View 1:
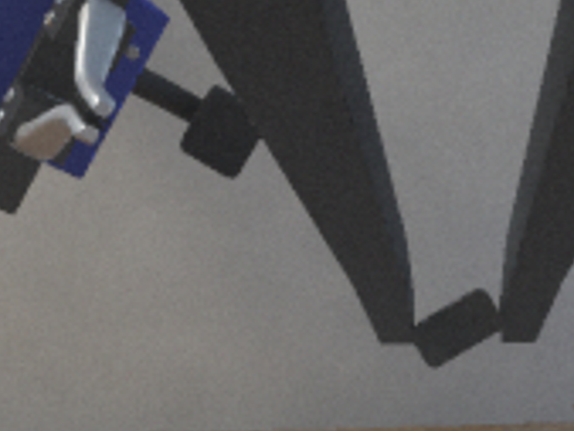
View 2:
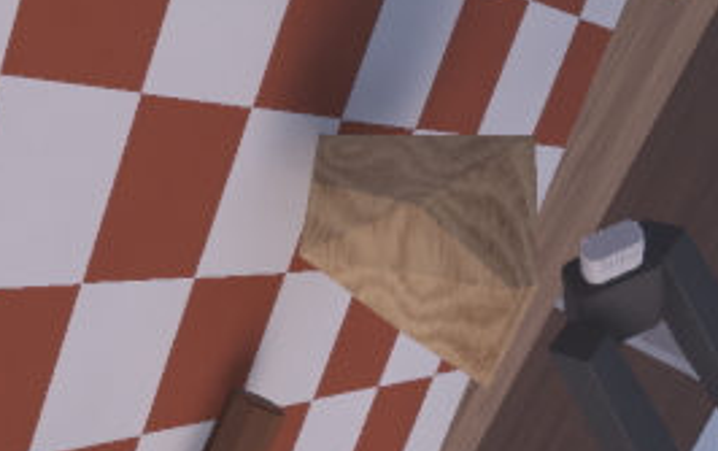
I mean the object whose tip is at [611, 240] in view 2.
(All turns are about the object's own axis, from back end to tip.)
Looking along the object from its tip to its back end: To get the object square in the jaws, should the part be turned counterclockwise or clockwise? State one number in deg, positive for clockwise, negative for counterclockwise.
-30

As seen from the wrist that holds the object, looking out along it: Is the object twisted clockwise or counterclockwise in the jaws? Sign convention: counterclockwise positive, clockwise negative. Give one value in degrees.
+30

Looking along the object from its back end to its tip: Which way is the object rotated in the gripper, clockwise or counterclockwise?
counterclockwise

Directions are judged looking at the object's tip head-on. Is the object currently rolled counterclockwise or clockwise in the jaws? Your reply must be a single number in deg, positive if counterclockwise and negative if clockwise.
-30
